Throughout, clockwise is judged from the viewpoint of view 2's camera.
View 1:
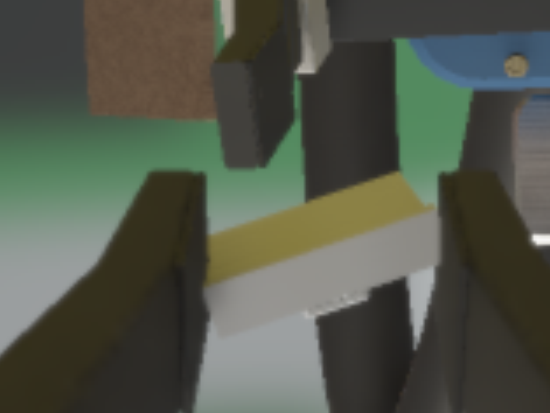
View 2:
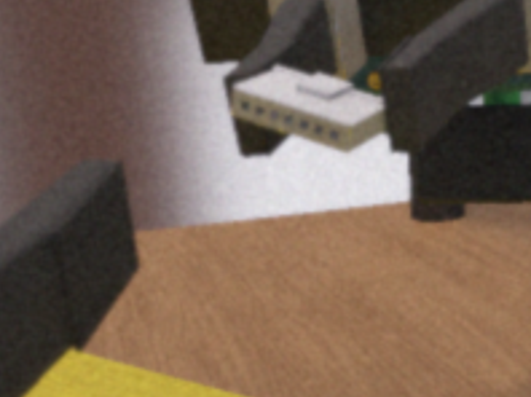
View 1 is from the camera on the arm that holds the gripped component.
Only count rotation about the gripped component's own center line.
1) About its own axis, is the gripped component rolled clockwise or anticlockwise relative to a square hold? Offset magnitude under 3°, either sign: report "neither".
clockwise
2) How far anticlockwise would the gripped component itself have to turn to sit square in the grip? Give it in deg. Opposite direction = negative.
17
